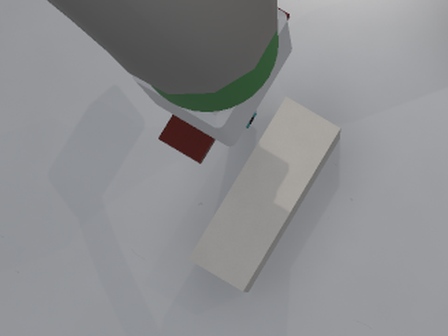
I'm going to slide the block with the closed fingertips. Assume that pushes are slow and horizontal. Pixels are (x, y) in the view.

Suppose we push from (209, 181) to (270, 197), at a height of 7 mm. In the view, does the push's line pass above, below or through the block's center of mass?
Through it

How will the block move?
It slides along with almost no turn.
